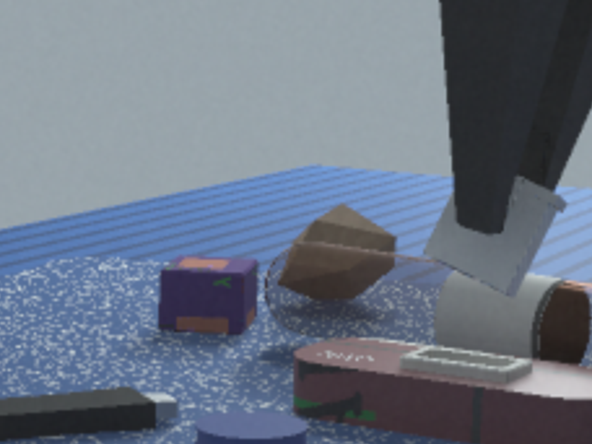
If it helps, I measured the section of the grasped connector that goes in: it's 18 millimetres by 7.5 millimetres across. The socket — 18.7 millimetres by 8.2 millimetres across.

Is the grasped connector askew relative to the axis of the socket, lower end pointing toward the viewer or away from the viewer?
Toward
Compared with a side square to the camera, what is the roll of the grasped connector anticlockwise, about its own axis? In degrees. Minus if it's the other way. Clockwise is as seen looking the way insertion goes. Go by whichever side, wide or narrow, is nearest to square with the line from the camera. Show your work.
Across its lower end, its midline runs from [426, 256] to [510, 296]
Square to the camera, that would run from [424, 254] to [511, 297]
So it's rolled about 17° clockwise
=> -17
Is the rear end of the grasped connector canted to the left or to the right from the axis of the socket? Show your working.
Lower end at [468, 276]
20 mm back along its center line: [516, 178]
If it were straight, that would be at [472, 167]
The difference has a component of 43.9 px to the right
At about 5.45 px/mm, that's 43.9 / 5.45 = 8.1 mm
Its rear end leans asin(8.1 / 20) = 24° that way, so its lower end points to the left
=> Right
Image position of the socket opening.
[466, 358]
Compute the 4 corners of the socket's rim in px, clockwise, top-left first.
[413, 355], [431, 348], [519, 360], [502, 367]
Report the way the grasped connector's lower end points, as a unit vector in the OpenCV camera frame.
[-0.44, 0.90, 0.03]
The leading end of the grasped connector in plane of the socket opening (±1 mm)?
No
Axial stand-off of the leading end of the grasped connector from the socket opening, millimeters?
17.3 mm
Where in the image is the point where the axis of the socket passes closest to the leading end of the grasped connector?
[470, 268]
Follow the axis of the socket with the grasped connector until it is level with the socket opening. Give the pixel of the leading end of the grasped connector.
[464, 367]
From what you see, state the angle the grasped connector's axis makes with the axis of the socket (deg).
26 degrees
